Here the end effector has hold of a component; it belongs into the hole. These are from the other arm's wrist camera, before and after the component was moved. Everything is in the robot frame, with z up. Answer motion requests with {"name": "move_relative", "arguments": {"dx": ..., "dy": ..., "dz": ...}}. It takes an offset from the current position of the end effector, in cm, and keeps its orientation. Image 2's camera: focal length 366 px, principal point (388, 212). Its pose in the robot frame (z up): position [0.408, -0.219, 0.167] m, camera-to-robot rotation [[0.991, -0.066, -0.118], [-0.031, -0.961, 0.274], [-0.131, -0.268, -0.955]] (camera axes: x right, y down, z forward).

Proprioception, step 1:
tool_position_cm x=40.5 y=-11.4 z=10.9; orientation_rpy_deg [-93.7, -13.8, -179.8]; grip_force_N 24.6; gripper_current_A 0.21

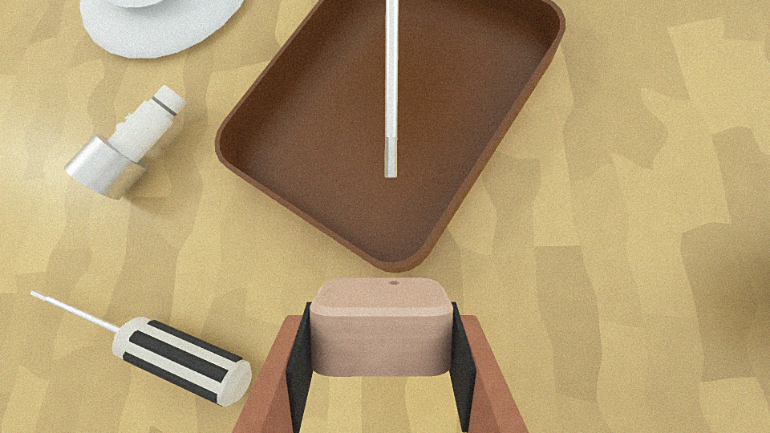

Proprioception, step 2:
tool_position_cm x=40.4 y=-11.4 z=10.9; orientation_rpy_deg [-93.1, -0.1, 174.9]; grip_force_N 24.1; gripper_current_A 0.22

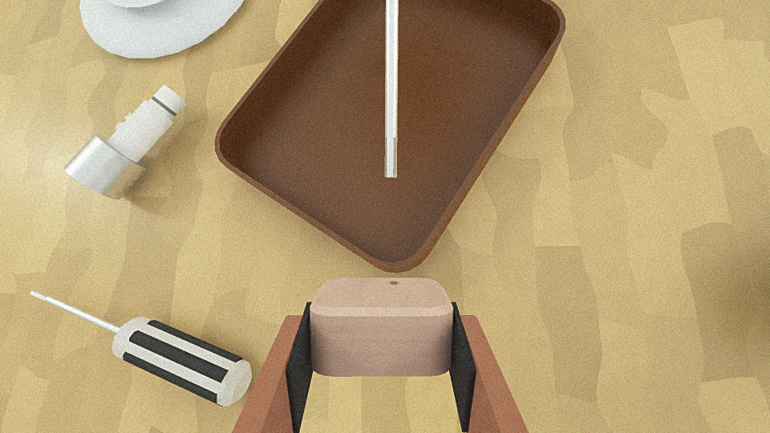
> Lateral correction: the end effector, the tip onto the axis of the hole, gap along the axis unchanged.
{"name": "move_relative", "arguments": {"dx": 0.1, "dy": 0.2, "dz": -0.5}}
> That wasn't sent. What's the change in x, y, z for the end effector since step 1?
x=-0.1 y=0.0 z=0.0
